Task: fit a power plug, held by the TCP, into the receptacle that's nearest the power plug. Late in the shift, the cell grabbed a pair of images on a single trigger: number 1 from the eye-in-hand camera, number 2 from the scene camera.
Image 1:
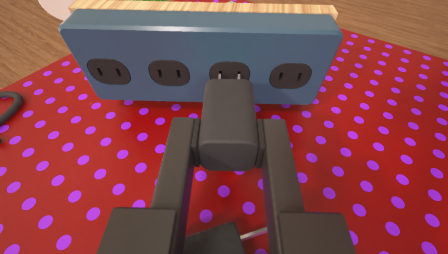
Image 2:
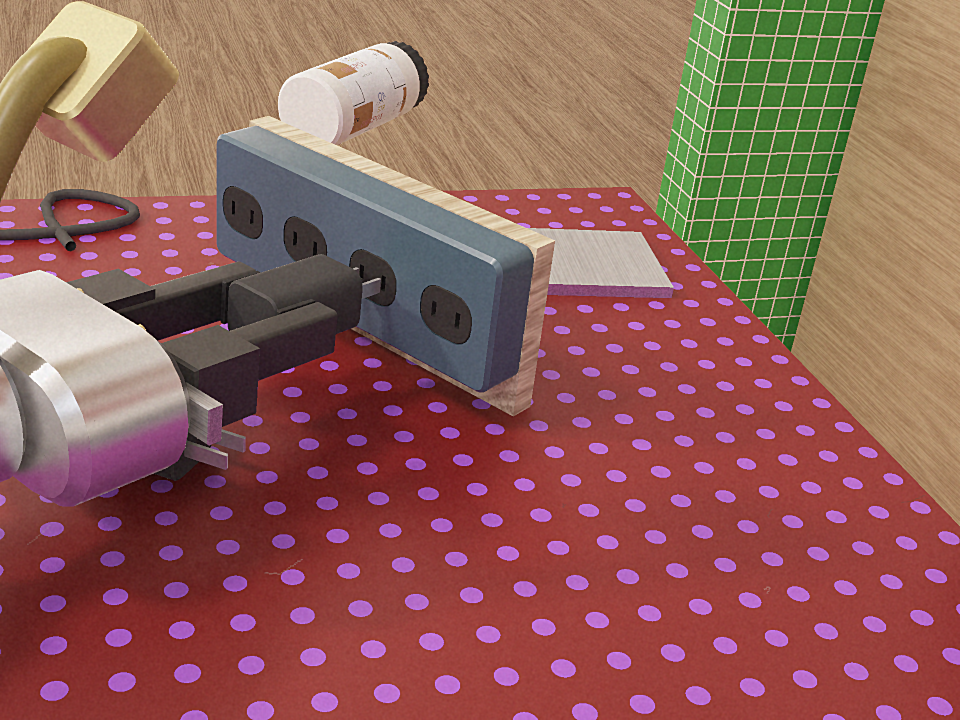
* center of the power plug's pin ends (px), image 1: [229, 77]
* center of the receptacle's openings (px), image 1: [229, 75]
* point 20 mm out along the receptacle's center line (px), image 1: [229, 95]
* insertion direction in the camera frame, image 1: [0.03, -0.78, 0.62]
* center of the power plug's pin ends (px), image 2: [368, 279]
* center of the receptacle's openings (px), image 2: [372, 278]
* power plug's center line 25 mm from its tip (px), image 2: [325, 294]
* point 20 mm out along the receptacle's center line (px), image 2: [338, 291]
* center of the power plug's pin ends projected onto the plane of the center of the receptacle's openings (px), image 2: [371, 278]
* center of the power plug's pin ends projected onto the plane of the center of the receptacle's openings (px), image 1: [229, 75]

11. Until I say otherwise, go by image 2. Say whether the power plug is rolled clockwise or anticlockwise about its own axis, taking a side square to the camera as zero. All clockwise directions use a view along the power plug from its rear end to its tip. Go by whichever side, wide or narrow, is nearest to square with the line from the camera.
clockwise

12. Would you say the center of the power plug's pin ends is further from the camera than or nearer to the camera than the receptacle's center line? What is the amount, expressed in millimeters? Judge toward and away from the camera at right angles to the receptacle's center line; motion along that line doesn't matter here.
further, 0.3 mm

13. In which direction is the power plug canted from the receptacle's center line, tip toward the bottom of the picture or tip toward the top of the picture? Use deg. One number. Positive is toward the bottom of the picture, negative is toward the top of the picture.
2

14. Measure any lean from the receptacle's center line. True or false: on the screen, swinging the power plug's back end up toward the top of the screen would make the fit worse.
True

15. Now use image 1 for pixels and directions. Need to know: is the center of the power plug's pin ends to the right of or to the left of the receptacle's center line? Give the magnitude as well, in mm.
left, 0.2 mm
